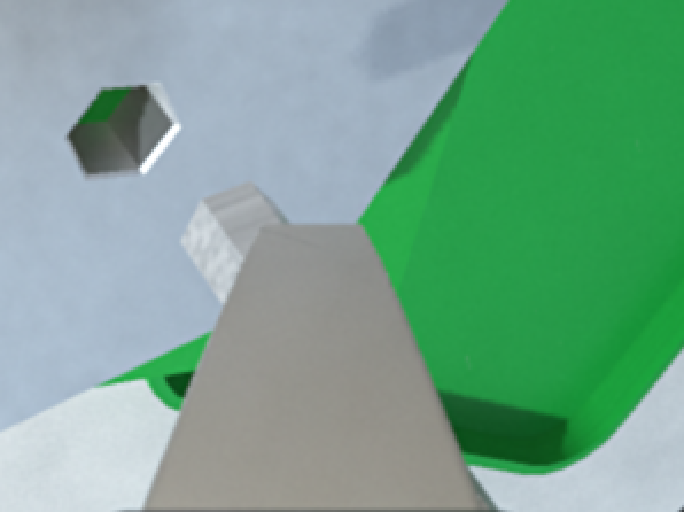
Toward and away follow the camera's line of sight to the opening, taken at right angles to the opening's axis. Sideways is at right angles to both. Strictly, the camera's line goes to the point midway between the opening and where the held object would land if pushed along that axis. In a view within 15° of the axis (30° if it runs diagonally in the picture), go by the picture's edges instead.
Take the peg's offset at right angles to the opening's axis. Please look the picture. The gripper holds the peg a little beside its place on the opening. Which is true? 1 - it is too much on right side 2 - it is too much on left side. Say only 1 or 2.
1
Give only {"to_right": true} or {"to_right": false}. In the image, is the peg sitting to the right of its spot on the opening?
{"to_right": true}
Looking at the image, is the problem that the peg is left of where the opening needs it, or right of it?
It's right of it.
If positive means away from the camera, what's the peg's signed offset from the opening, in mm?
+2.6 mm
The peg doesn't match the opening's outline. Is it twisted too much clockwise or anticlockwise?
anticlockwise
